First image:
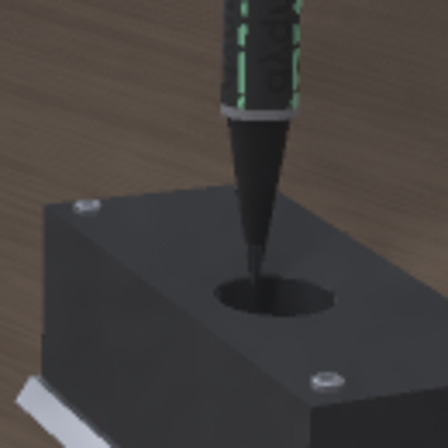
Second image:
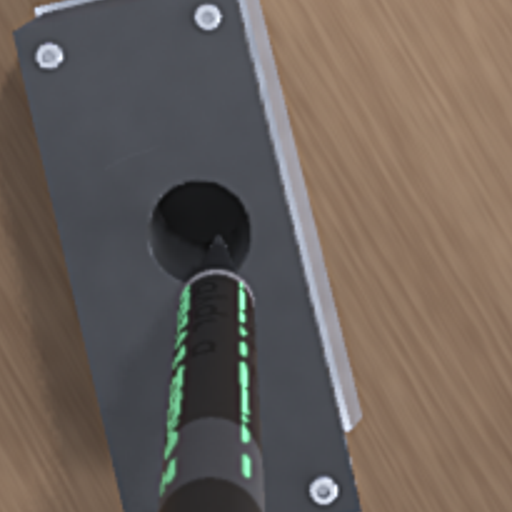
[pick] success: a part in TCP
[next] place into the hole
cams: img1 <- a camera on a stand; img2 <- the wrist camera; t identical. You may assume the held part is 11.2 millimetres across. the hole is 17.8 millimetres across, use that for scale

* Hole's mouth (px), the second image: (199,233)
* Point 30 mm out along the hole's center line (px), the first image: (285,98)
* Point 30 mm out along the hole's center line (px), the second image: (193,299)
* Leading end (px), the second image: (218,238)
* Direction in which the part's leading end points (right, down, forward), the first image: [-0.03, 0.93, 0.36]
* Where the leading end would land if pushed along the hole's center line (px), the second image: (218,235)
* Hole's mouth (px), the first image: (276,295)
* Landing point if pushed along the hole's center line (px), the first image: (253,295)
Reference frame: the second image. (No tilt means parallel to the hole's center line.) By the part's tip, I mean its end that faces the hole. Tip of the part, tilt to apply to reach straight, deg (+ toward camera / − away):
-4°
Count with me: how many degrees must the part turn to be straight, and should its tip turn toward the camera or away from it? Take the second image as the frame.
4 degrees, away from the camera.
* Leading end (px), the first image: (254,284)
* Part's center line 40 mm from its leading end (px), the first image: (261,13)
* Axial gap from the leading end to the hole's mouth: 1.8 mm
